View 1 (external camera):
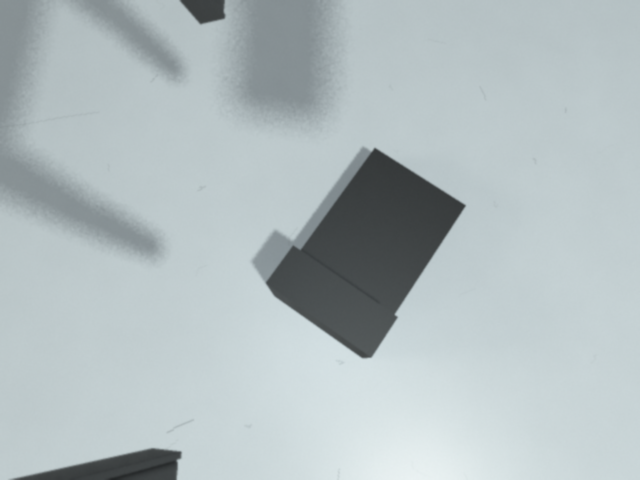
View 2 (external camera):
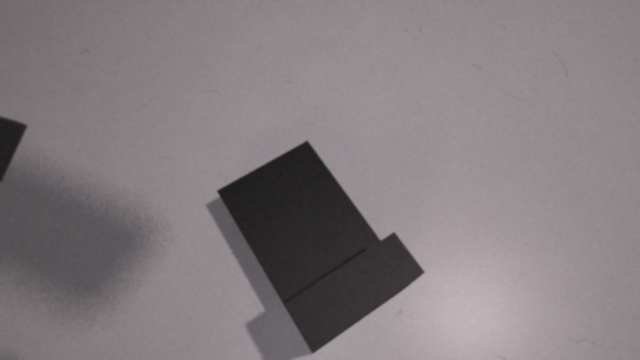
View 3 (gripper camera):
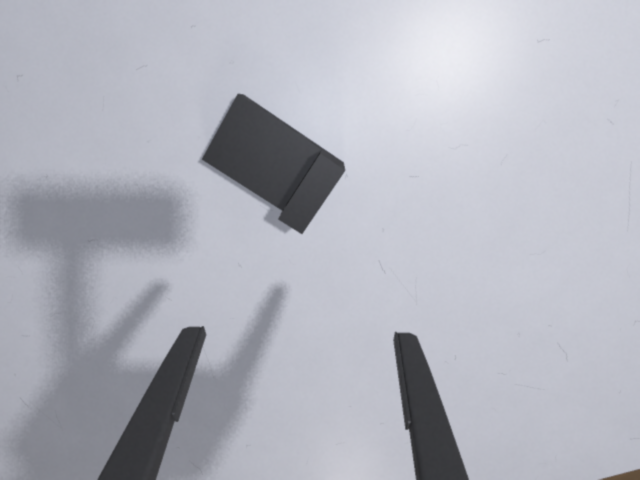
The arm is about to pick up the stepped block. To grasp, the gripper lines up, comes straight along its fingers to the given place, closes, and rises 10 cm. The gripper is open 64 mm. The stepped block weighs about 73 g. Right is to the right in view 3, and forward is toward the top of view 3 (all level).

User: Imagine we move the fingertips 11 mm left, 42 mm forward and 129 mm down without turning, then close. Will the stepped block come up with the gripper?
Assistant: Yes.
